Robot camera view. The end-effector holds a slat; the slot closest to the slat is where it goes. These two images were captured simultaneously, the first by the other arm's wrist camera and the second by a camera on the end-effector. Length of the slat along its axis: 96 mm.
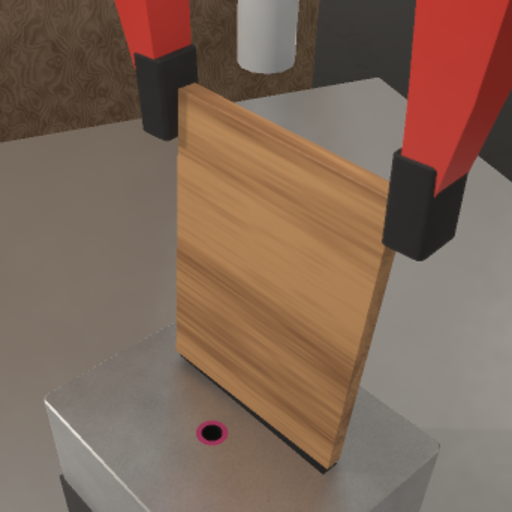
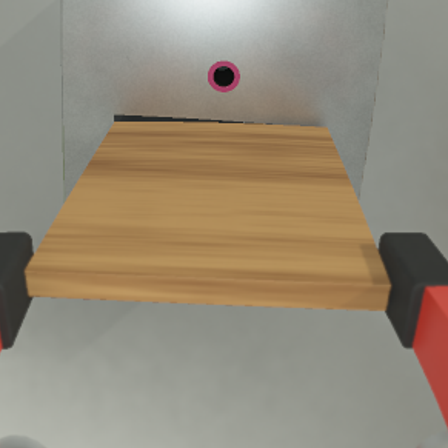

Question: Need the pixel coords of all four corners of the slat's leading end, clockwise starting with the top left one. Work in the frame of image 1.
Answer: (176, 350), (188, 343), (339, 459), (327, 469)
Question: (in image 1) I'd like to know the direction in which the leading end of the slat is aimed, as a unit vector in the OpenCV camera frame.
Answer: [-0.05, 0.71, 0.70]
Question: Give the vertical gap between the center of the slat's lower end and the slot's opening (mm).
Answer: 1.7
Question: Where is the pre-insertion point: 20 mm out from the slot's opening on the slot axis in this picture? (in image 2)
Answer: (221, 148)
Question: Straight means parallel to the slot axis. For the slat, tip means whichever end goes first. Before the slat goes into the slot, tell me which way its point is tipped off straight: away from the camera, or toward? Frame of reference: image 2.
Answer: Toward
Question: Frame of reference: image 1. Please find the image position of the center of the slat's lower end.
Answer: (252, 401)
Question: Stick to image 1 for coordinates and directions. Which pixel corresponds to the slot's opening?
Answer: (252, 405)
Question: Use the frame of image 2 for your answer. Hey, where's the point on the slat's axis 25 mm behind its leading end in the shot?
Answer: (218, 157)
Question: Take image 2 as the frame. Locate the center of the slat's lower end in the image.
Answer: (220, 131)
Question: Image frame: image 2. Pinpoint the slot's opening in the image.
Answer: (220, 129)
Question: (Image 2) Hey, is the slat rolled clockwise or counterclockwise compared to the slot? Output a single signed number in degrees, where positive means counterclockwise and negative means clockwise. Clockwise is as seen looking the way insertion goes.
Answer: +3
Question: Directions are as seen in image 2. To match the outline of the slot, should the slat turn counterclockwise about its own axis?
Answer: no
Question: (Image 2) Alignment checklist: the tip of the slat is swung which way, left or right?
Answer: right
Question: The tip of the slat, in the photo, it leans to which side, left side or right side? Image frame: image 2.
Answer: right
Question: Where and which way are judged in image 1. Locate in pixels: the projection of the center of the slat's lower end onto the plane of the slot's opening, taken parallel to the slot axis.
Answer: (252, 405)
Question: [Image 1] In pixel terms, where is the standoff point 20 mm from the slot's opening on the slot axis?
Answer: (254, 363)
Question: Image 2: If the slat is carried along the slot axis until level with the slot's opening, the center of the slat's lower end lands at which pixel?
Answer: (220, 129)
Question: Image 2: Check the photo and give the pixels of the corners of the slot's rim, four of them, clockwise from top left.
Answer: (113, 114), (325, 129), (323, 147), (113, 133)
